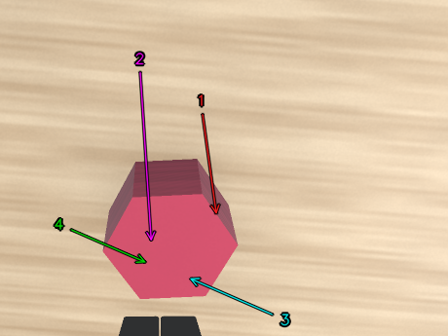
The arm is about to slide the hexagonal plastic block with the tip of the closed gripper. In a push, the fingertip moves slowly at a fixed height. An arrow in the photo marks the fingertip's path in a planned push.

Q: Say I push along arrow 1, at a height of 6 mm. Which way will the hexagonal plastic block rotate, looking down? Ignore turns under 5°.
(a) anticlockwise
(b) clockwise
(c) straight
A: b
